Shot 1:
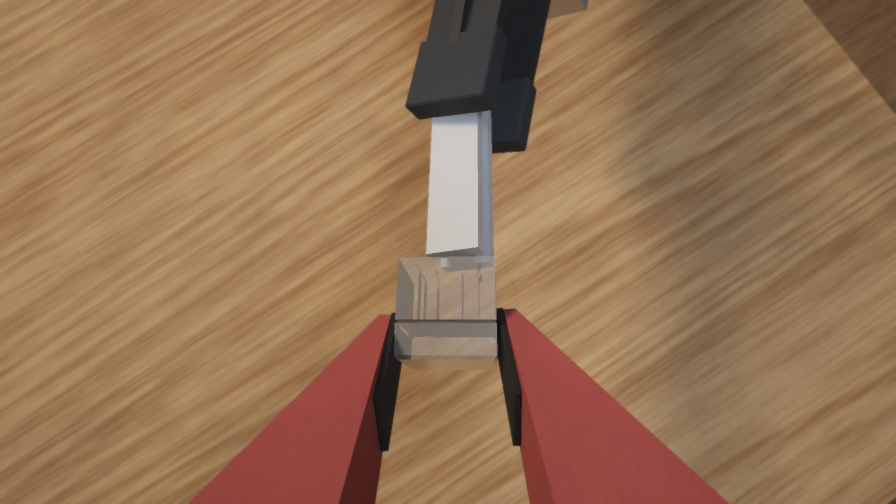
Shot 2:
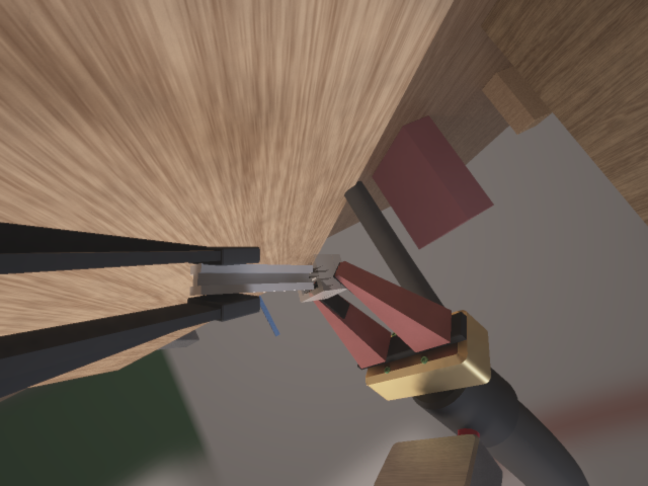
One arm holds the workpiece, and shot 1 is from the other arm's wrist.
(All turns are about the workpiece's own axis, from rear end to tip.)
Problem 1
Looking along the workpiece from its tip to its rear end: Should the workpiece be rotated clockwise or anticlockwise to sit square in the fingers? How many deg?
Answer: Anticlockwise, 8.7°
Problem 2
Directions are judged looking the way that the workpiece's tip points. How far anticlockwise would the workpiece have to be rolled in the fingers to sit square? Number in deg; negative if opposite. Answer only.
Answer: -8.7
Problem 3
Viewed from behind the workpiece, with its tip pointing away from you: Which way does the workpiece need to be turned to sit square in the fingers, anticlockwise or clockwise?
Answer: Clockwise
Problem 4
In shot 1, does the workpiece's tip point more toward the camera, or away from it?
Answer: Toward
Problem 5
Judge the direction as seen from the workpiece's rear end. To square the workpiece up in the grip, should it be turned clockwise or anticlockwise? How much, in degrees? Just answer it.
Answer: Clockwise, 8.7°
